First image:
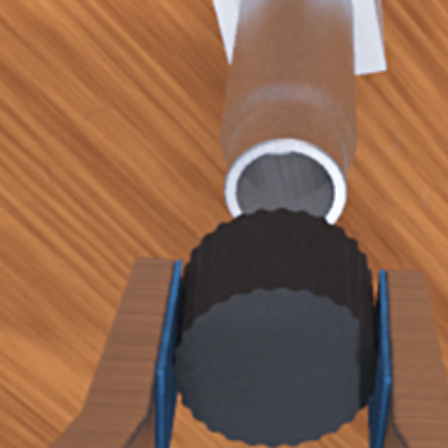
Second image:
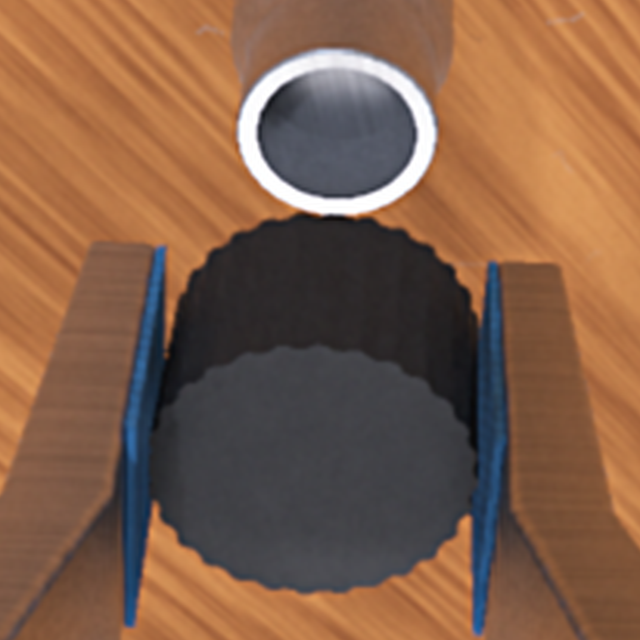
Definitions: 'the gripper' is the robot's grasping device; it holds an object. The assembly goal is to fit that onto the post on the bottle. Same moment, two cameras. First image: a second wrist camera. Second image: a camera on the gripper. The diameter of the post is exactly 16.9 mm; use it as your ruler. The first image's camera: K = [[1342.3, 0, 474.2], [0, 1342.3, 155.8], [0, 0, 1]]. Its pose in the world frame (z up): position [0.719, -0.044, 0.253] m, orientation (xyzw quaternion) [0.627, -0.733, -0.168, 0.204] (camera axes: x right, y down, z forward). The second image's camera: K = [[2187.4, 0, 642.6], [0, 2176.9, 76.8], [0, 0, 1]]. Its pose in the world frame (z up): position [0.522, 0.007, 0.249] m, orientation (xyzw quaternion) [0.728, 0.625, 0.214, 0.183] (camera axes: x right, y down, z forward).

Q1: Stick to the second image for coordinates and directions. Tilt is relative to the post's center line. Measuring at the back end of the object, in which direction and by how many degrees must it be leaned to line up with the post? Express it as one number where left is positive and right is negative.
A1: -2°
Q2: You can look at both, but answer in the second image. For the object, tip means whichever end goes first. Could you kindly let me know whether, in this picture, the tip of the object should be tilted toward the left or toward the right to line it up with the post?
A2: The tip should be tilted toward the left.
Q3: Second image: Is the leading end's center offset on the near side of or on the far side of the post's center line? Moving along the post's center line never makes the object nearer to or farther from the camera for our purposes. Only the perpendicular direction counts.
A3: far side
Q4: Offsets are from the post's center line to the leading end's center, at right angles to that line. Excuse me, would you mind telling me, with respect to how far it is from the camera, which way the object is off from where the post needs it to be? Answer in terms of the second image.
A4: Too far from the camera
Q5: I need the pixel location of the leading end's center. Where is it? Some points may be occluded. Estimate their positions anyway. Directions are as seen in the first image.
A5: (278, 286)
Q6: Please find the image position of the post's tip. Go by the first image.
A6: (285, 193)
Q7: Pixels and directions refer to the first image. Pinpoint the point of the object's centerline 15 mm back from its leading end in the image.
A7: (277, 366)
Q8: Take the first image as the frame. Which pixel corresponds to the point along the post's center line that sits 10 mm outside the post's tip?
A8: (283, 233)
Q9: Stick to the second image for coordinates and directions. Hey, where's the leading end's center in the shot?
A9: (328, 335)
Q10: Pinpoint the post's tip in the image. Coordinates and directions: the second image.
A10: (337, 135)
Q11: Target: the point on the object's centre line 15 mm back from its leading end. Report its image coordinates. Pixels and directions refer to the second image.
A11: (313, 468)
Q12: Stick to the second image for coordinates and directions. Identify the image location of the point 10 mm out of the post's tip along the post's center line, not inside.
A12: (333, 203)
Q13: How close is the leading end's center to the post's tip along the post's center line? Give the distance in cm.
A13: 2.46 cm
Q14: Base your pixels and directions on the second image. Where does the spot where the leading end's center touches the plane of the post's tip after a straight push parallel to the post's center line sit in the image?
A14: (338, 153)
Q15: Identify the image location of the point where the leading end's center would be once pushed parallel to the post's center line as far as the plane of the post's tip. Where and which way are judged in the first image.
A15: (284, 182)
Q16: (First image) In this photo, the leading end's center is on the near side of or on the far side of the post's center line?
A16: near side
